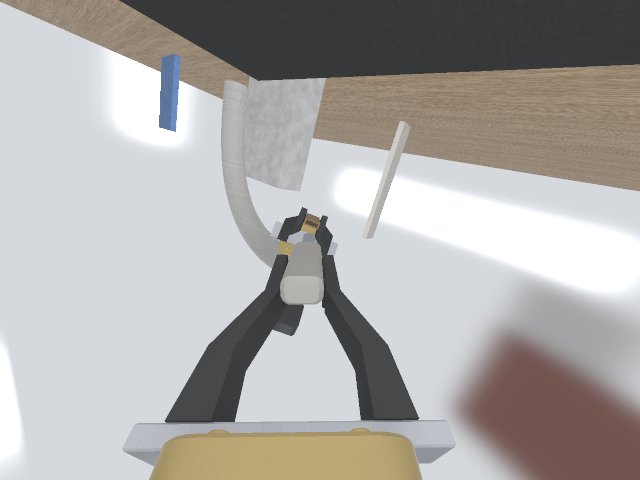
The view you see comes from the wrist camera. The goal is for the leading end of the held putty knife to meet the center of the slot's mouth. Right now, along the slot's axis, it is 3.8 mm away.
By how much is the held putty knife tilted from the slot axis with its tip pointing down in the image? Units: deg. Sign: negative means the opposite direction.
0
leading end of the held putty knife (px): (309, 233)
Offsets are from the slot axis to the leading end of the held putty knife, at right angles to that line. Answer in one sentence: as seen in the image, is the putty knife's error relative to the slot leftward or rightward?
Its error is leftward.
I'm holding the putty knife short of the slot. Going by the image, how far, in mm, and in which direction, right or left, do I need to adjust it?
2.0 mm, right
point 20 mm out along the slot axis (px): (311, 227)
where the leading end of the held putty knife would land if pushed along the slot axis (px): (309, 232)
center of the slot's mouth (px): (311, 223)
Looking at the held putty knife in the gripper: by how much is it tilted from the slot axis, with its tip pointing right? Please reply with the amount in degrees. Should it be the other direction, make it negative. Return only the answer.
0
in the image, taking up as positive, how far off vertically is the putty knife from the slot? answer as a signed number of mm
-8.5 mm
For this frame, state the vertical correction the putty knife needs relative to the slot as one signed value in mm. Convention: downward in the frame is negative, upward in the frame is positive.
+8.5 mm
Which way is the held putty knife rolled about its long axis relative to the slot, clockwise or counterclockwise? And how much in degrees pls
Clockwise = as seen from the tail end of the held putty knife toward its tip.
counterclockwise, 21°
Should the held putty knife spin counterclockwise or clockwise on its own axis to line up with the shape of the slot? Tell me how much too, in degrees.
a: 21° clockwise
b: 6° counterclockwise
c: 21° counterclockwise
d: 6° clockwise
a
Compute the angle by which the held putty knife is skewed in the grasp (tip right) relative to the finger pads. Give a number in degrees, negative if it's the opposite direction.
0
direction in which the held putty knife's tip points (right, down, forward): [-0.02, -0.25, 0.97]
